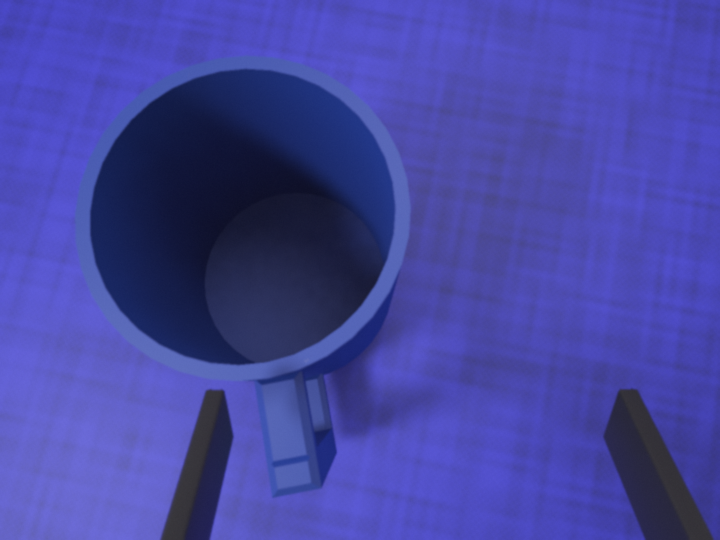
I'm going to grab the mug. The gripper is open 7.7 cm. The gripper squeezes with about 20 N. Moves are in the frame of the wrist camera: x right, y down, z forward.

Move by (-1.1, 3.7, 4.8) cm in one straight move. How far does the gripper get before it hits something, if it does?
All the way
